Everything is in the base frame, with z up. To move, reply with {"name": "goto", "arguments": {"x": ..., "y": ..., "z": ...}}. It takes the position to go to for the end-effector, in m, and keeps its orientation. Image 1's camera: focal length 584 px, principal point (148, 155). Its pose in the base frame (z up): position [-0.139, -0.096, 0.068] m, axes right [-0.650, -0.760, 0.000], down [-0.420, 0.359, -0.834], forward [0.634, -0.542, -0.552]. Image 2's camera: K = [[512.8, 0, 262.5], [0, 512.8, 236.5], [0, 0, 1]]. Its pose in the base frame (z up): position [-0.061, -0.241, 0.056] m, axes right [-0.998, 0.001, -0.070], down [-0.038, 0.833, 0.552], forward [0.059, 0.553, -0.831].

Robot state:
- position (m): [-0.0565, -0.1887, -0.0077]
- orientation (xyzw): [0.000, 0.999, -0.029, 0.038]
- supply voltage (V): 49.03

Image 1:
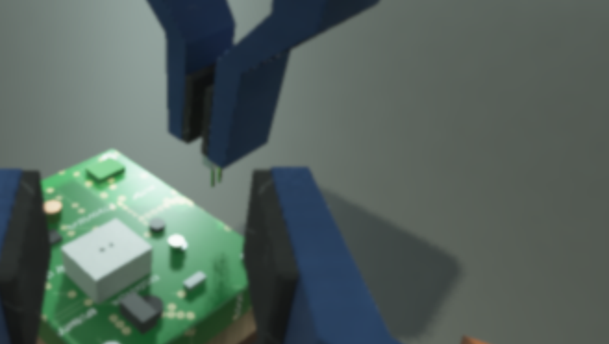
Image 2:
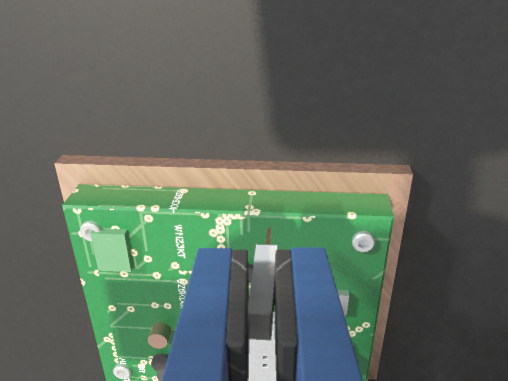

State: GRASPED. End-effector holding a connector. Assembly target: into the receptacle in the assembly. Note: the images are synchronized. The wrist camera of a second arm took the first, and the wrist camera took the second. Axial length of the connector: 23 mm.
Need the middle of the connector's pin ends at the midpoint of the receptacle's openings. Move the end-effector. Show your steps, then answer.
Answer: Now at [-0.0565, -0.1887, -0.0077]
Move by [0.0008, 0.0352, -0.0018]
x: -0.0565 + 0.0008 = -0.0557
y: -0.1887 + 0.0352 = -0.1535
z: -0.0077 - 0.0018 = -0.0095
Final answer: {"name": "goto", "arguments": {"x": -0.0557, "y": -0.1535, "z": -0.0095}}
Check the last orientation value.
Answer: [0.000, 0.999, -0.029, 0.038]
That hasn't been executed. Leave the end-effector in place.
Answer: {"name": "goto", "arguments": {"x": -0.0565, "y": -0.1887, "z": -0.0077}}
